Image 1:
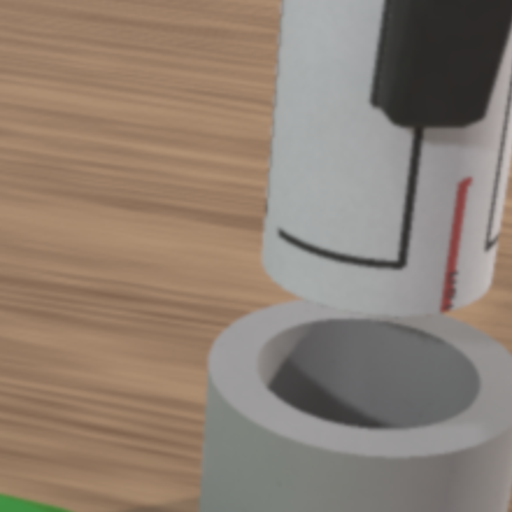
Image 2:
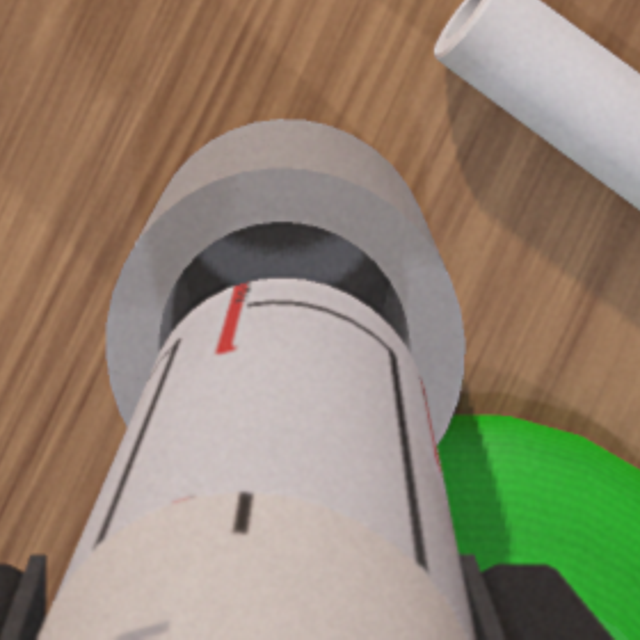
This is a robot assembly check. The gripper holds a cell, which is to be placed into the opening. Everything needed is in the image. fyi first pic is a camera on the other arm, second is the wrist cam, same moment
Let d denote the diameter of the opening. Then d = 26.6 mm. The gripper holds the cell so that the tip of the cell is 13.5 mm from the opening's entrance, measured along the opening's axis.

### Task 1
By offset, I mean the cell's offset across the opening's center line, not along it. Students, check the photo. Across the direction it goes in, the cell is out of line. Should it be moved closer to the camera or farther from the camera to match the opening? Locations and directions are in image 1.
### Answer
Farther
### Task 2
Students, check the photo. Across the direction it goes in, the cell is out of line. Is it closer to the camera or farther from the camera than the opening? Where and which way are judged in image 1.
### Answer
Closer
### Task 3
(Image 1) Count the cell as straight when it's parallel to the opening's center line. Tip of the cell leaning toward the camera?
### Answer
Yes
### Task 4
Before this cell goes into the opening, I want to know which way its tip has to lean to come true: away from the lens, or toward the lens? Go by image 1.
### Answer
Away from the lens
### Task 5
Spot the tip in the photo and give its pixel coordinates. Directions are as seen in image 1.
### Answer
(375, 269)
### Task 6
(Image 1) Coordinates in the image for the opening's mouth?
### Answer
(368, 370)
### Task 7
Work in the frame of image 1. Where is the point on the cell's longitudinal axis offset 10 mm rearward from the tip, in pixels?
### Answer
(385, 185)
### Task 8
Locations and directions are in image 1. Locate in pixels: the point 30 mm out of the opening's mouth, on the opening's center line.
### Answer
(399, 127)
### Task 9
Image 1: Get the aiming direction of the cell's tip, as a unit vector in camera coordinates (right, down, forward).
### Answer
[-0.05, 0.84, 0.55]
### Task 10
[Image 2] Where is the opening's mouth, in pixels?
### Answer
(283, 346)
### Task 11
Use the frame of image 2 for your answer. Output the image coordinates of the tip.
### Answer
(286, 417)
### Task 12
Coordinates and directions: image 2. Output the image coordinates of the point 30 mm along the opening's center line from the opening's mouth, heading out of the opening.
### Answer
(276, 515)
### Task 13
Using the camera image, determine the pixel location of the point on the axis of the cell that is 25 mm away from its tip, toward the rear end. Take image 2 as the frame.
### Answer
(267, 603)
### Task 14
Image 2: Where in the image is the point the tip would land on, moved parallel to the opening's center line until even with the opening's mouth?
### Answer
(288, 354)
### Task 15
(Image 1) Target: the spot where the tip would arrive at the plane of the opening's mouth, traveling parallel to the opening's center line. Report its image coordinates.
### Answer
(362, 373)
